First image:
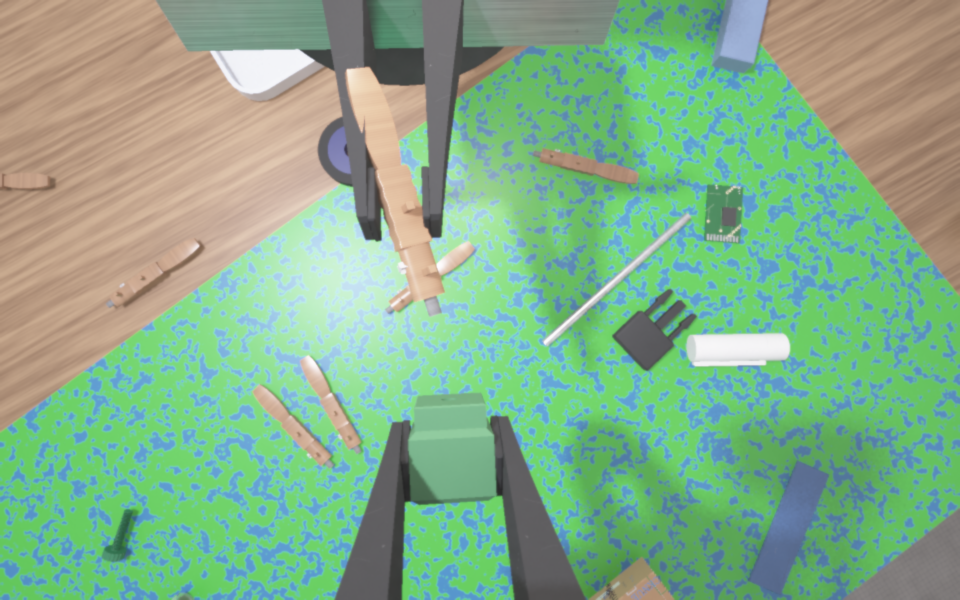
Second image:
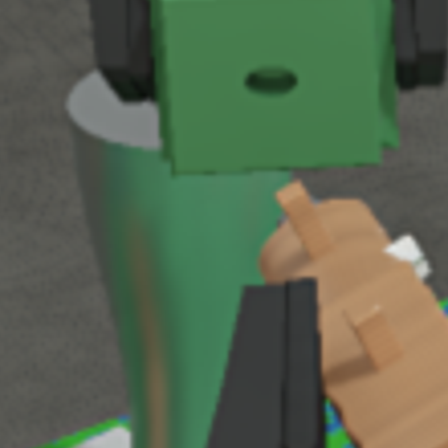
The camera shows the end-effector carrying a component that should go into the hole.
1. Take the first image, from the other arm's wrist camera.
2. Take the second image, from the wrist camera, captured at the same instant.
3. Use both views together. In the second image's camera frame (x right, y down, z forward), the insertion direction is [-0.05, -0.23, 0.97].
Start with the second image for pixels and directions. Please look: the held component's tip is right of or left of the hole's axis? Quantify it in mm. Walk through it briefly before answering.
Leading end at [298, 215], hole at [271, 82]
Gap along the axis ≈ 21.6 mm
Pushed straight in, it lands at [305, 109]
Its miss has a component of 36.5 px right
Scale that way ≈ 12.09 px/mm
Offset = 36.5 / 12.09 = 3.0 mm
Final answer: Right, 3.0 mm
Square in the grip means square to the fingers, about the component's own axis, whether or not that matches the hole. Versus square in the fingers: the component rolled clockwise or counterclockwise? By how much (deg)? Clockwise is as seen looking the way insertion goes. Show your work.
Across its leading end, its midline runs from [276, 228] to [320, 202]
Square in the fingers, that would run from [274, 219] to [323, 211]
So it's rolled about 24° counterclockwise
Final answer: Counterclockwise, 24 degrees
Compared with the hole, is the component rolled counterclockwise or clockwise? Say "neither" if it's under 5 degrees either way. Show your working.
Across its leading end, its midline runs from [276, 228] to [320, 202]
Matched to the hole, that would run from [274, 219] to [323, 211]
So it's rolled about 24° counterclockwise
Final answer: Counterclockwise
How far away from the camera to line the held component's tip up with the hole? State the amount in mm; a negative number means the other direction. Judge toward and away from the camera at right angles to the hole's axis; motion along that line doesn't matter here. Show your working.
The second image: leading end at [298, 215], hole at [271, 82]
The first image: leading end at [435, 315], hole at [449, 399]
Let g be the gap along the axis, d the offset away from the second image's camera, and s the offset to the right in the second image
s ≈ 3.0 mm
In the second image it looks 9.6 mm out along the axis: 0.35 g + 0.94 d - 0.02 s = 9.6
In the first image it looks 21.7 mm out along the axis: 0.98 g + 0.19 d + 0.03 s = 21.7
Solving: g = 21.6 mm, d = 2.2 mm
Final answer: -2.2
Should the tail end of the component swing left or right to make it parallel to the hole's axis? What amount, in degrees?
Left, 15 degrees
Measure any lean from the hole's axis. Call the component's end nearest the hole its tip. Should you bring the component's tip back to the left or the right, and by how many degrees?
The right, 15°
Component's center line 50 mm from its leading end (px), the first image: [376, 130]
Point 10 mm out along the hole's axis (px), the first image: [447, 360]
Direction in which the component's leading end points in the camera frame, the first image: [0.30, 0.95, 0.02]
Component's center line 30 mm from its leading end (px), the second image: [414, 402]
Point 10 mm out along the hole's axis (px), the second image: [266, 126]
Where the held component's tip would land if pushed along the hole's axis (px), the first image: [439, 397]
